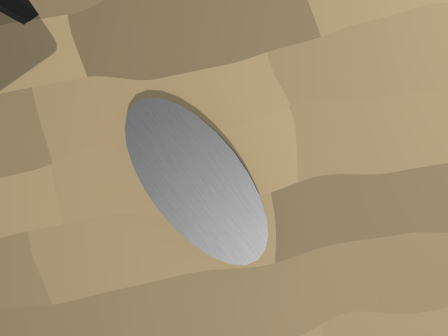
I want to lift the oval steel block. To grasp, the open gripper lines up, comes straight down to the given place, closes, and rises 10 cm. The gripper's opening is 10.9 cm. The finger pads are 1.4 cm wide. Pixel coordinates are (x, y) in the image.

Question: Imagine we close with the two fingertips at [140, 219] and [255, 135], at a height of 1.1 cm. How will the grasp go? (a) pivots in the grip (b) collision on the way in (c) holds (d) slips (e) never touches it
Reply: c
